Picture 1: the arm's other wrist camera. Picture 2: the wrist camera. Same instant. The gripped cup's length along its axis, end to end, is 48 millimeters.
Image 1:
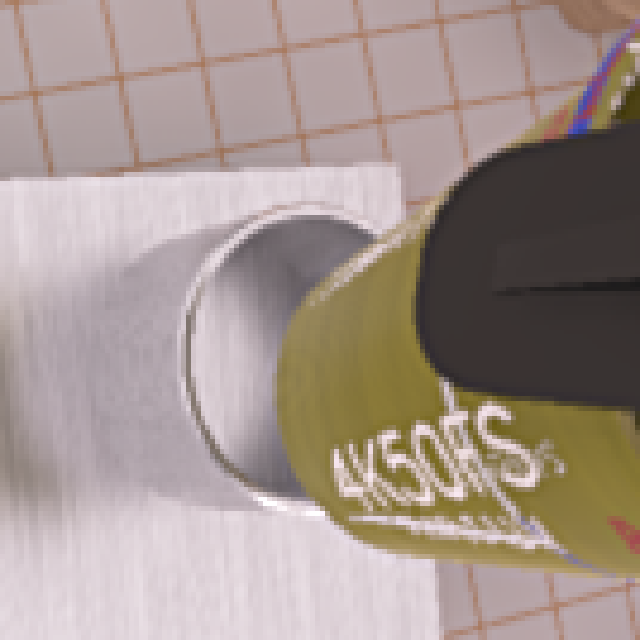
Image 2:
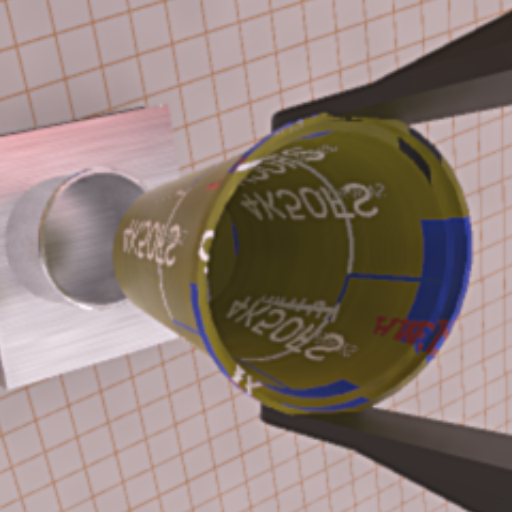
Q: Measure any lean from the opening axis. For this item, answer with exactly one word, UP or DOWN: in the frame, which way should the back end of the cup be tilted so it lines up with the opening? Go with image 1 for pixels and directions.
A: DOWN

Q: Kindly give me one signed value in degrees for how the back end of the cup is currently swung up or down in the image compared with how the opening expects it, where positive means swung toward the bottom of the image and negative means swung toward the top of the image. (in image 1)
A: -8°

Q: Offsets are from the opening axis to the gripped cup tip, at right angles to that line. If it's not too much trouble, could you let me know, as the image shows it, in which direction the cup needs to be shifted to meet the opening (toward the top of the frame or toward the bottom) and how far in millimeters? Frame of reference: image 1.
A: Toward the top of the frame, 5.5 mm

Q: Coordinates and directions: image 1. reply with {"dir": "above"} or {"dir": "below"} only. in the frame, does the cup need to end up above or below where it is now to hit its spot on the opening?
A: {"dir": "above"}

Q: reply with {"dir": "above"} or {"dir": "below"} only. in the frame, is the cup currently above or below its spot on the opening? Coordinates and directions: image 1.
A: {"dir": "below"}

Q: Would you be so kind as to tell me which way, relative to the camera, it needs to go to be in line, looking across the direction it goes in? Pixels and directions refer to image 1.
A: Away from the camera

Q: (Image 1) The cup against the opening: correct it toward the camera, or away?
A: away
